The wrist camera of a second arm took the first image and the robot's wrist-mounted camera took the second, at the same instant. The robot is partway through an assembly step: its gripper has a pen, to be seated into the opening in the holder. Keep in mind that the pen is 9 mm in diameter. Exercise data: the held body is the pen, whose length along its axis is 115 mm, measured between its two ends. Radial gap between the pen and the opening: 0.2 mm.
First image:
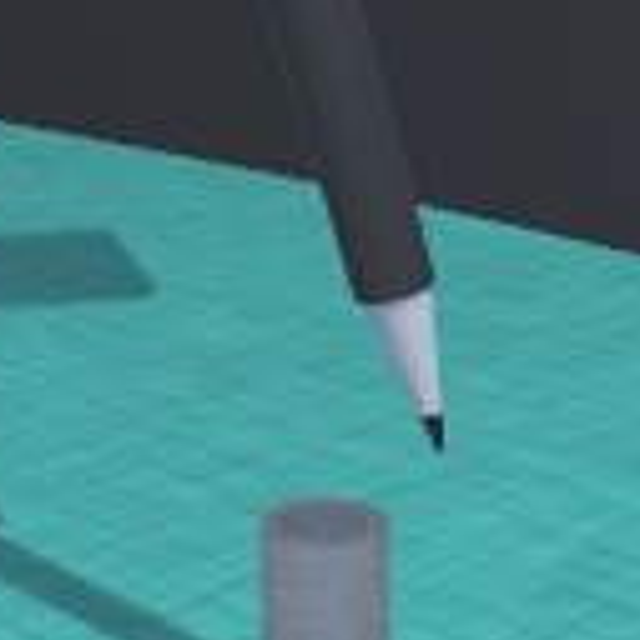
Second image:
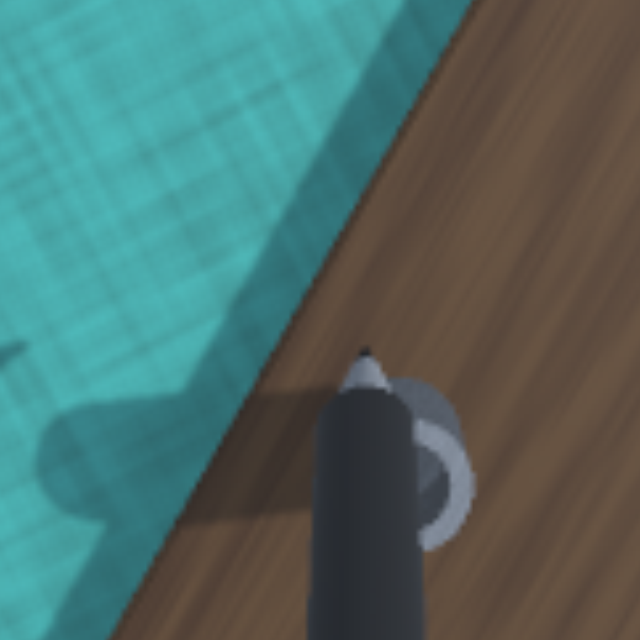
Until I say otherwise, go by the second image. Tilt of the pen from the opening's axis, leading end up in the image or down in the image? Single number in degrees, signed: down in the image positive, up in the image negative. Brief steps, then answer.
Leading end at [365, 351]
50 mm back along its center line: [366, 583]
If it were straight, that would be at [363, 420]
The difference has a component of 166.8 px down in the image
At about 12.62 px/mm, that's 166.8 / 12.62 = 13.2 mm
Its tail end leans asin(13.2 / 50) = 15° that way, so its leading end points up in the image
Answer: -15
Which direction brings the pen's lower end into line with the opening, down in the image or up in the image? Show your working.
Leading end at [365, 351], opening at [403, 486]
Gap along the axis ≈ 5.2 mm
Pushed straight in, it lands at [365, 345]
Its miss has a component of 140.8 px up in the image
Scale that way ≈ 9.86 px/mm
Offset = 140.8 / 9.86 = 14.3 mm
Answer: Down
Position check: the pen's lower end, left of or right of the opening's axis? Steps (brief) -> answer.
Leading end at [365, 351], opening at [403, 486]
Gap along the axis ≈ 5.2 mm
Pushed straight in, it lands at [365, 345]
Its miss has a component of 37.9 px left
Scale that way ≈ 10.03 px/mm
Offset = 37.9 / 10.03 = 3.8 mm
Answer: Left
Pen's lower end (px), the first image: [440, 451]
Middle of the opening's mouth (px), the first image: [324, 521]
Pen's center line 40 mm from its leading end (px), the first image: [343, 109]
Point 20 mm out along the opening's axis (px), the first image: [321, 342]
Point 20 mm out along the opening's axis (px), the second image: [406, 521]
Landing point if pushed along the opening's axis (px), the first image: [440, 495]
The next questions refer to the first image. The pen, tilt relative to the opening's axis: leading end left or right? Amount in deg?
Right, 15°
